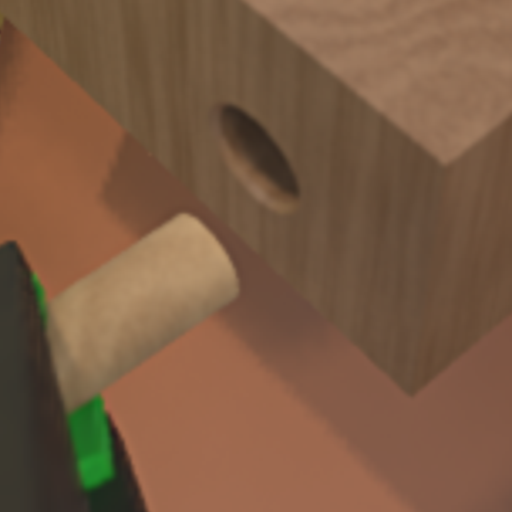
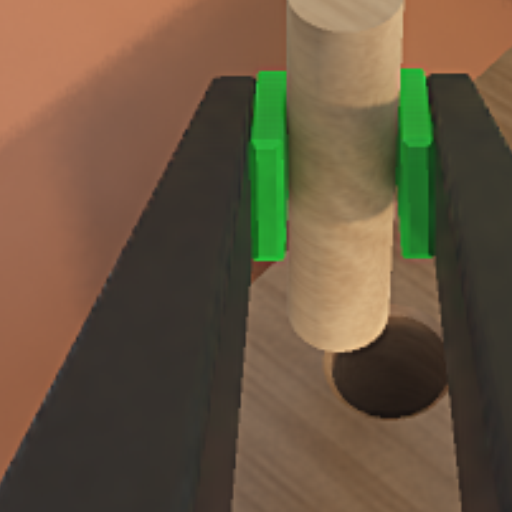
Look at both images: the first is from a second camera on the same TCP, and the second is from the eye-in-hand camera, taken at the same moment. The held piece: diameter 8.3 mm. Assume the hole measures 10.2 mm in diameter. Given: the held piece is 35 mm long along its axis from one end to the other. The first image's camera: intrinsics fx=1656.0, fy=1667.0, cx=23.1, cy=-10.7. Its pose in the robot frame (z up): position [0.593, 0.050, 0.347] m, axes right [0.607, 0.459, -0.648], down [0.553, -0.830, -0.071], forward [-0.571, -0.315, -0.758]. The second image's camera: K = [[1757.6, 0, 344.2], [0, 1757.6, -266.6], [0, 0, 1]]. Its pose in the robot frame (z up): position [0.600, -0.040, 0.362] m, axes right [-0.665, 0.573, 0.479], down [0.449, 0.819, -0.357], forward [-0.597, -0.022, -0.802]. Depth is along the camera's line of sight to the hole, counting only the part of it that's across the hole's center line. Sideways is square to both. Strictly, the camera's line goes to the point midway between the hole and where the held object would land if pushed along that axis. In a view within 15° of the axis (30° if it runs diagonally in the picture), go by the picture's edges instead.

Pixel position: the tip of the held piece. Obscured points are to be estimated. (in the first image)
(206, 257)
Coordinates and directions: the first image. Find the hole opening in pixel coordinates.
(253, 158)
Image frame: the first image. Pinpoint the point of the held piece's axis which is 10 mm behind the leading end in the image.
(112, 320)
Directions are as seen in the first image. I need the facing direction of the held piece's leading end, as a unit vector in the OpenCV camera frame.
[0.81, -0.47, 0.35]
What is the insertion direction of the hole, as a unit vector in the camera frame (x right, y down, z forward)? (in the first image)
[0.79, -0.51, 0.34]
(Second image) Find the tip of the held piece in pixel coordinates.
(338, 308)
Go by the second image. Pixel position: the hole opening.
(390, 360)
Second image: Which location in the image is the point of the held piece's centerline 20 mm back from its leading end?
(342, 140)
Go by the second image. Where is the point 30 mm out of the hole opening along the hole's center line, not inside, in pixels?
(381, 115)
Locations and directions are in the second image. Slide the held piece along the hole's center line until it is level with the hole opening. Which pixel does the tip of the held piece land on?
(342, 373)
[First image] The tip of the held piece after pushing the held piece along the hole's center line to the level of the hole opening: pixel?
(282, 199)
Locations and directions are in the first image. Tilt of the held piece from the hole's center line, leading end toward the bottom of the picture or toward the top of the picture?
Down
